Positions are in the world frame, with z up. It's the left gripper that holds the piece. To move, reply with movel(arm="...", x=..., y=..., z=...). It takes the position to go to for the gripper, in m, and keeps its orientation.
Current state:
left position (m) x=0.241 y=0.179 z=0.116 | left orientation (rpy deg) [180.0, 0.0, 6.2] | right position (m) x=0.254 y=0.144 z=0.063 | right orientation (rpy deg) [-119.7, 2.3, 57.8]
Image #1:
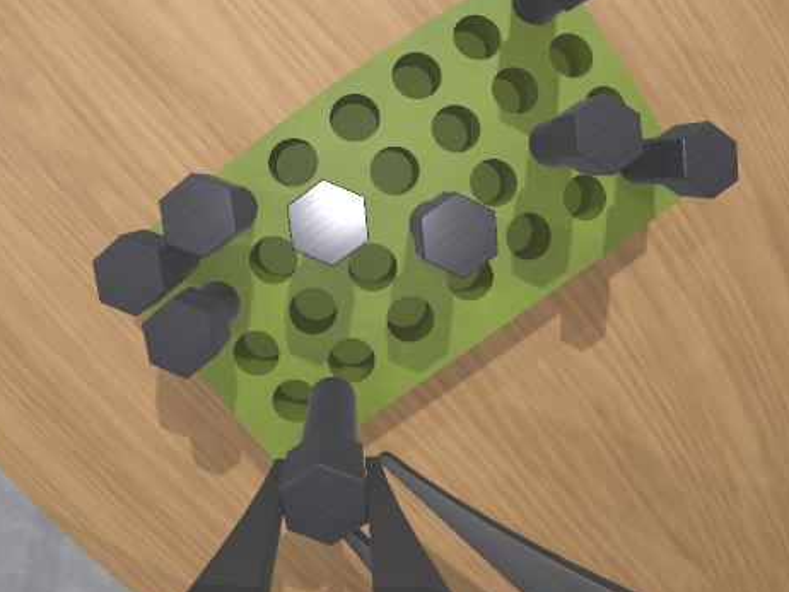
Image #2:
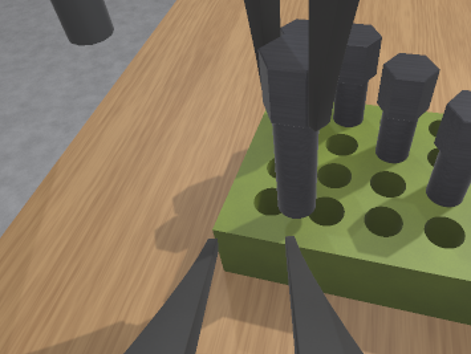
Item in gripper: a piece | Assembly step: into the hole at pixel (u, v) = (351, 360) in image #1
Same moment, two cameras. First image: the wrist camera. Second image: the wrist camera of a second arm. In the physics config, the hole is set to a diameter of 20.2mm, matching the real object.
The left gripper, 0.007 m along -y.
movel(arm="left", x=0.241, y=0.172, z=0.116)

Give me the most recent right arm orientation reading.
[-119.7, 2.3, 57.8]
